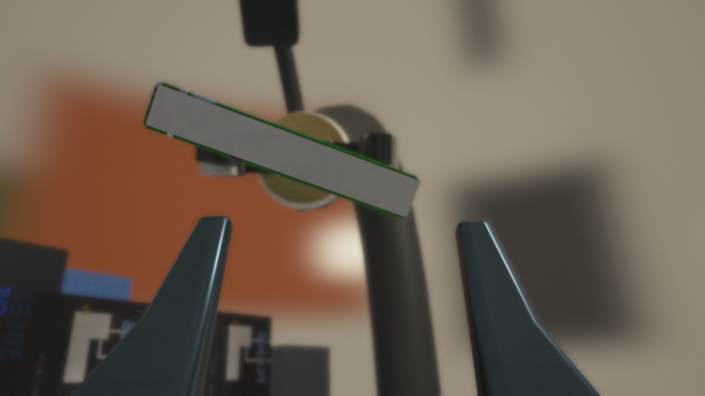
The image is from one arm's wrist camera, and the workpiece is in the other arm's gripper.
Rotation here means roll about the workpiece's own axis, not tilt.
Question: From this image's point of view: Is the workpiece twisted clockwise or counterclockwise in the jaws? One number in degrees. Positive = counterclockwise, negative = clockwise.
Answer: -19

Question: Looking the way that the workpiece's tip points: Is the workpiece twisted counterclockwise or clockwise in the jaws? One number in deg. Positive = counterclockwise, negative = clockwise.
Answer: 19

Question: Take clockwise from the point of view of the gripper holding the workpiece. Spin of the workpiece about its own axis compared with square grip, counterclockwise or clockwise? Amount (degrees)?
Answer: 19° counterclockwise
